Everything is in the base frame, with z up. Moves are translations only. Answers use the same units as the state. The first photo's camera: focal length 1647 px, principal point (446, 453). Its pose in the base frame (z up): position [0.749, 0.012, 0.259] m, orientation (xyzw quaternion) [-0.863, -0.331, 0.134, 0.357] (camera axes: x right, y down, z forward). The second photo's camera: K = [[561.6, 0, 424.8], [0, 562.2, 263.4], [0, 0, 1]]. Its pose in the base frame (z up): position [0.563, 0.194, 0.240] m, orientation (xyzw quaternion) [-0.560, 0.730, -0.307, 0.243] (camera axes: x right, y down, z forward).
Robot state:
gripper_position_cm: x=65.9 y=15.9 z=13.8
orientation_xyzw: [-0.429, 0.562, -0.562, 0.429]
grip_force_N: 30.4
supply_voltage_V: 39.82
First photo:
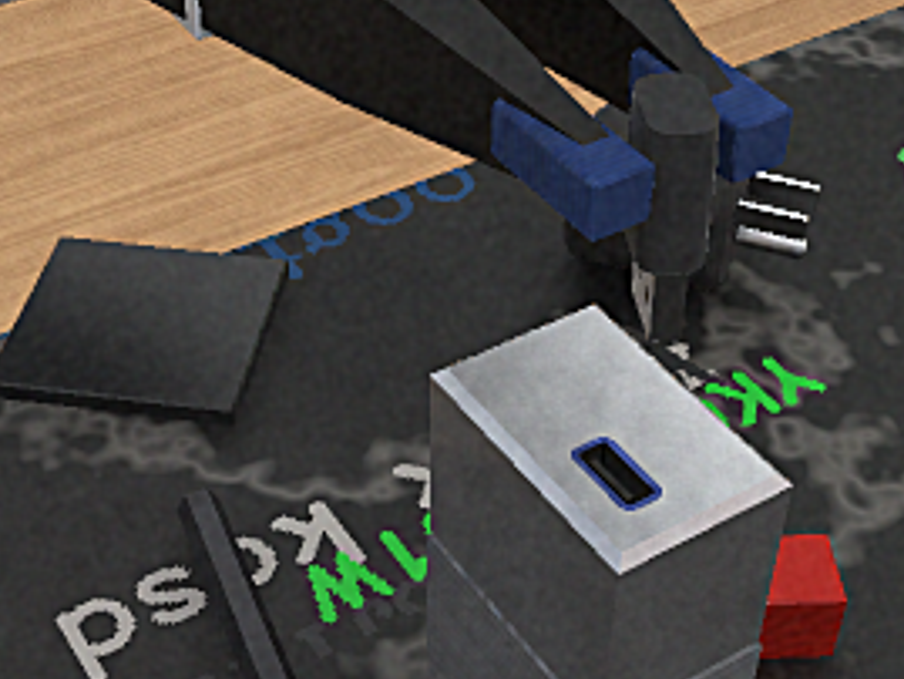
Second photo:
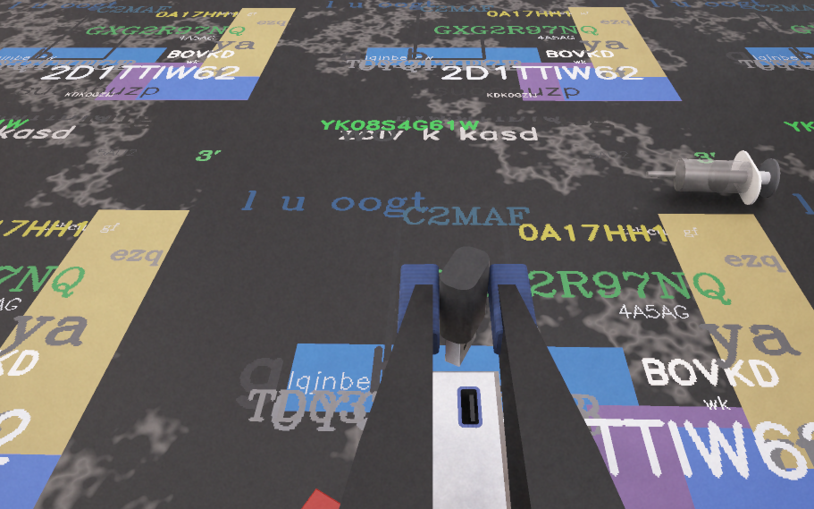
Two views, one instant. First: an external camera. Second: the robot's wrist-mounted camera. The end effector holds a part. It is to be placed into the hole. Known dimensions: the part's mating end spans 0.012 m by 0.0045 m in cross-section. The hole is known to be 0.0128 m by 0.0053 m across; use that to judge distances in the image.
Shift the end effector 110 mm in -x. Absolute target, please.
x=54.9 y=15.9 z=13.8

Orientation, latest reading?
[-0.429, 0.562, -0.562, 0.429]
